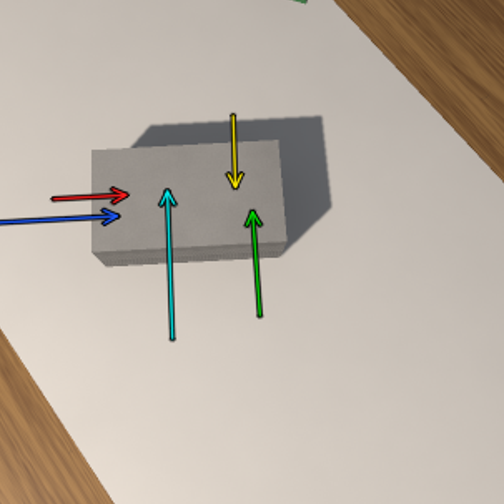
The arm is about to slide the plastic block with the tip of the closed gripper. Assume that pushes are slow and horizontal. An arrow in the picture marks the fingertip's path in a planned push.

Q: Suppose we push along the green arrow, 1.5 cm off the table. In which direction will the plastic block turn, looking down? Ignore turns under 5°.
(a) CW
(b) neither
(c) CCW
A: c
